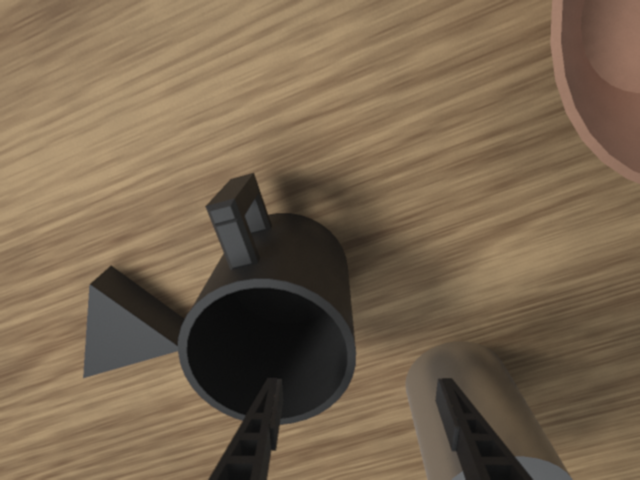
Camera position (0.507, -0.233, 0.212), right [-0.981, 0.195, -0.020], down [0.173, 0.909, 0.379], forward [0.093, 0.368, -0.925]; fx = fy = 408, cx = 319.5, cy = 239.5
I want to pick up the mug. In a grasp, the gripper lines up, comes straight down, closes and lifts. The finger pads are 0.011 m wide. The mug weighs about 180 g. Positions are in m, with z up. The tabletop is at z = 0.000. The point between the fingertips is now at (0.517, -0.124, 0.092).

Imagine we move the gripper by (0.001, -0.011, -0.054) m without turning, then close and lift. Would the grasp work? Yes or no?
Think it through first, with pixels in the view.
Open fingertips: (287, 291) and (404, 291)
Their height above the table: 0.038 m
Way in: clear.
The fingers overlap it by 0.040 m from their tips.
Width at the pads: 0.005 m
Once gripped, the pads press on it head-on.
Weight: about 180 g
Center of mass: (275, 290), 0.035 m horizontally from the middle of where it's gripped
The pads can hold that.
Answer: Yes
